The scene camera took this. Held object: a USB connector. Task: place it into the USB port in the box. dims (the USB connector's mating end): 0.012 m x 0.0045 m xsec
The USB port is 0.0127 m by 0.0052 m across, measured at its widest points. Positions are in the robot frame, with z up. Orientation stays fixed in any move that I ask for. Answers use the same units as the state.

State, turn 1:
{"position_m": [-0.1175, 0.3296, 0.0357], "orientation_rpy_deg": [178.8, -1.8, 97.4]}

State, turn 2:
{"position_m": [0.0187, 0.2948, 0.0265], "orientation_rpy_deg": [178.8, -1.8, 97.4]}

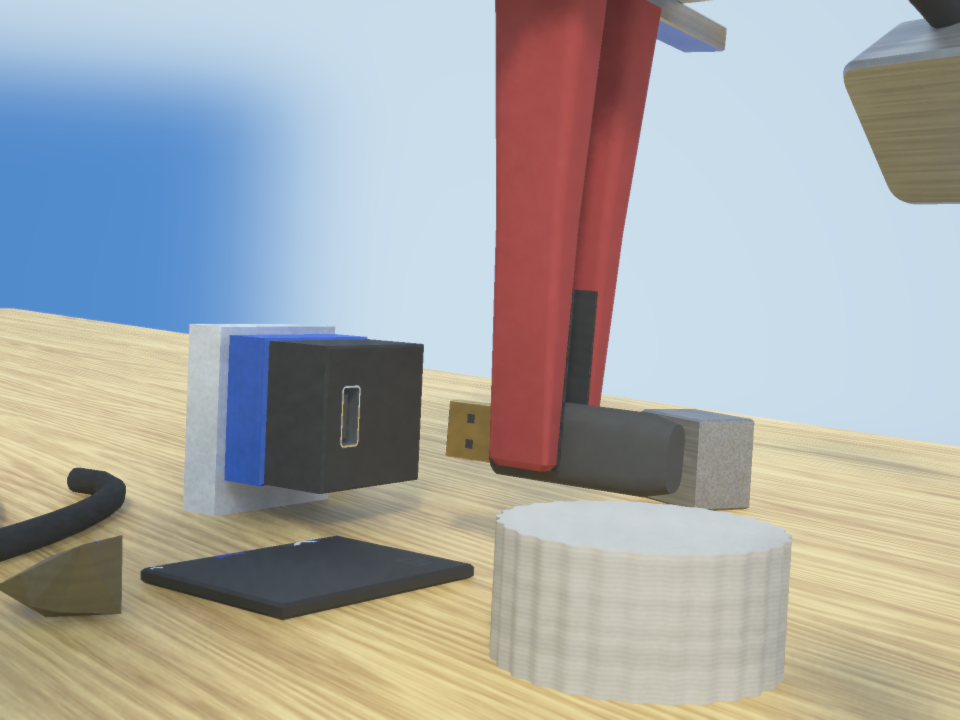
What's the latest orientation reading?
[178.8, -1.8, 97.4]
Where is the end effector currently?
[0.0187, 0.2948, 0.0265]
